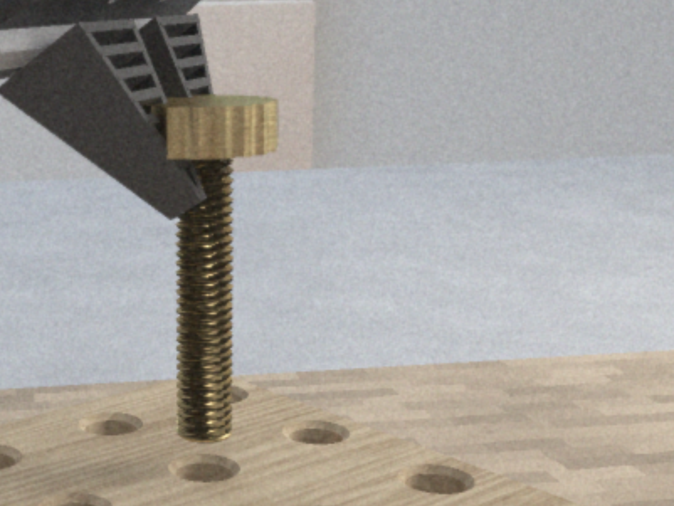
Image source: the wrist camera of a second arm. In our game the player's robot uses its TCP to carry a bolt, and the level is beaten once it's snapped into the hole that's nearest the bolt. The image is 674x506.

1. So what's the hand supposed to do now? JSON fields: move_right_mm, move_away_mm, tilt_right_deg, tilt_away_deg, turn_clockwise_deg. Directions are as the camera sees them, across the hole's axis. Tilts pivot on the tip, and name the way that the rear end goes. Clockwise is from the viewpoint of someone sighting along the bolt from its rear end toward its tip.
{"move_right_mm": -0.1, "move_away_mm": 0.0, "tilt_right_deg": 0, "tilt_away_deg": 0, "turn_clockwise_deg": 0}
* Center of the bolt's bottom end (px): (204, 433)
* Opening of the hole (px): (204, 467)
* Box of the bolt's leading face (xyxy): [178, 424, 230, 443]
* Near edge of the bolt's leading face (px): (204, 443)
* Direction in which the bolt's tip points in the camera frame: [0.03, 0.97, 0.22]
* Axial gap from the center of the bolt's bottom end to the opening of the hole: 10.2 mm
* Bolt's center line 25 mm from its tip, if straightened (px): (204, 348)
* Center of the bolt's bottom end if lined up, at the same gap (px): (204, 433)
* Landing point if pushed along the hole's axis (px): (204, 467)
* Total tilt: 0 degrees
